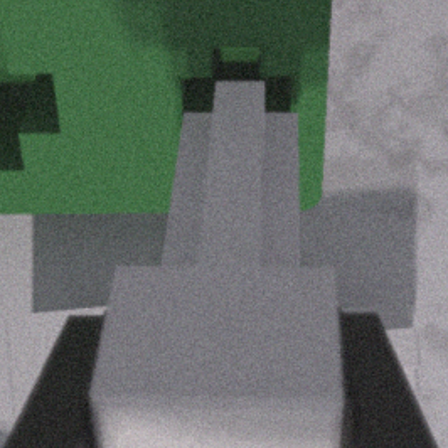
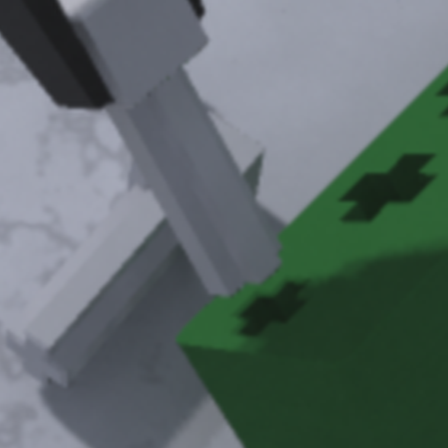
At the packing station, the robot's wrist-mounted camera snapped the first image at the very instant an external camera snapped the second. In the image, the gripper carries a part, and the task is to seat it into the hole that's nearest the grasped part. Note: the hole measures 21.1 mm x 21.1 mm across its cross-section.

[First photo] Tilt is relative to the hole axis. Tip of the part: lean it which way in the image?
Left
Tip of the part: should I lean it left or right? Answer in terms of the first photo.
Left.
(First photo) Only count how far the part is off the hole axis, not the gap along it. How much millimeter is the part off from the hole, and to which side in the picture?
0.9 mm to the right
